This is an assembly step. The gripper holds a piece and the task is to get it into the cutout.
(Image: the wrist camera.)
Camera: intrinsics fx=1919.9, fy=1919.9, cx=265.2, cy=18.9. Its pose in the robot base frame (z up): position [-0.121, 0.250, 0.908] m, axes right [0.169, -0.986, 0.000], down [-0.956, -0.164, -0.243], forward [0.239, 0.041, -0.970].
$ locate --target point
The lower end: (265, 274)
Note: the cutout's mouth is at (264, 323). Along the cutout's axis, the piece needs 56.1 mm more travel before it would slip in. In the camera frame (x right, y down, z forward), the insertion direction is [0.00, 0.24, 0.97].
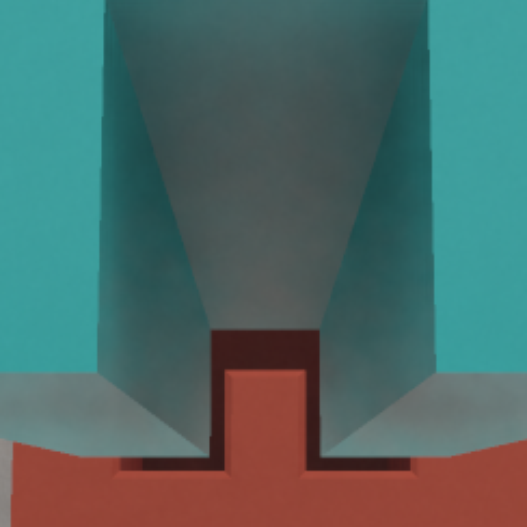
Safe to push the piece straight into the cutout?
Yes. It's lined up and straight, so guide it straight in.

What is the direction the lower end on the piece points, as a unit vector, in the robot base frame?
[0.00, 0.00, -1.00]

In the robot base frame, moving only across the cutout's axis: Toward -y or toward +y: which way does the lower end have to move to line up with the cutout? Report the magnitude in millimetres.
0.0 mm

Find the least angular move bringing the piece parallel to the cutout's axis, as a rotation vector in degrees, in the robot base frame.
[0, 0, 0]

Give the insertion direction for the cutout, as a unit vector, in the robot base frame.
[0.00, 0.00, -1.00]
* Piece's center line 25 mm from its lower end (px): (265, 244)
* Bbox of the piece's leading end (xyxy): [84, 100, 446, 457]
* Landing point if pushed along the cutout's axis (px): (265, 321)
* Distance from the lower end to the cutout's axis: 0.2 mm
